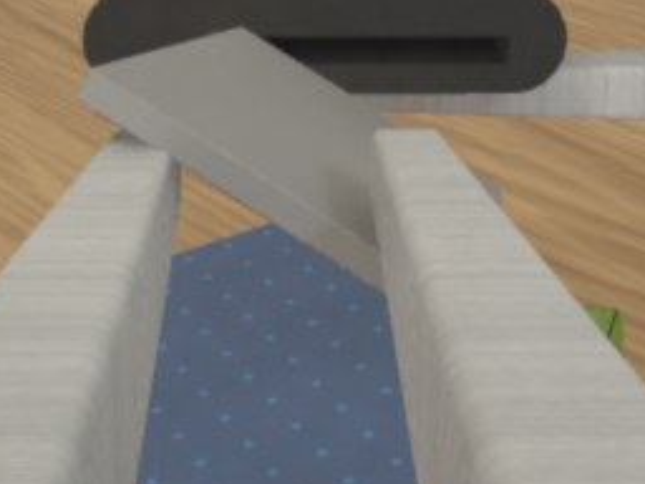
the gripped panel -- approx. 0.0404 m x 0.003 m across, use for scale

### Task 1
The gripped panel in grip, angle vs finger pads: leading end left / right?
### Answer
right
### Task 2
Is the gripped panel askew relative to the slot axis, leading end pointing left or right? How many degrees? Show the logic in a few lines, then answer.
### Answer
Leading end at (365, 117)
50 mm back along its center line: (324, 165)
If it were straight, that would be at (391, 232)
The difference has a component of 67.9 px left
At about 9.81 px/mm, that's 67.9 / 9.81 = 6.9 mm
Its rear end leans asin(6.9 / 50) = 8° that way, so its leading end points right
Final answer: 8° right
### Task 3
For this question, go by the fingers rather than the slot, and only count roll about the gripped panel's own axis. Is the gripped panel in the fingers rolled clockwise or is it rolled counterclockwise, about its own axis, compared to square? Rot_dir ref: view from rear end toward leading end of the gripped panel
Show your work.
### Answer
Across its leading end, its midline runs from (236, 36) to (495, 198)
Square in the fingers, that would run from (214, 115) to (519, 118)
So it's rolled about 31° clockwise
Final answer: clockwise
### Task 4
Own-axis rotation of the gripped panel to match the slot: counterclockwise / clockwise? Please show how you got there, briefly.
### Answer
Across its leading end, its midline runs from (236, 36) to (495, 198)
Matched to the slot, that would run from (214, 113) to (519, 120)
So it's rolled about 31° clockwise
Final answer: counterclockwise
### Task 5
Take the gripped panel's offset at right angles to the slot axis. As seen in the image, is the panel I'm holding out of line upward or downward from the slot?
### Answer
downward
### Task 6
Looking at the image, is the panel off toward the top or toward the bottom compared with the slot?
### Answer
It's off toward the bottom of the image.
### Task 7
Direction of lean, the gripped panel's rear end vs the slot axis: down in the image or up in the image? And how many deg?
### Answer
8° up
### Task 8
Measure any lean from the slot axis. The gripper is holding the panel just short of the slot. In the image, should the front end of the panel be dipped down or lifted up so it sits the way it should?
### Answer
up
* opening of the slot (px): (360, 50)
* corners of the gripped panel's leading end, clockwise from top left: (241, 26), (501, 189), (489, 208), (230, 45)
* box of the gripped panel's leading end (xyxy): [230, 26, 501, 208]
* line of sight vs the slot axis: 12°
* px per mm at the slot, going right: 7.2
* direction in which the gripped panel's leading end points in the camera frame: [0.14, -0.12, 0.98]
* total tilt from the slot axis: 11°
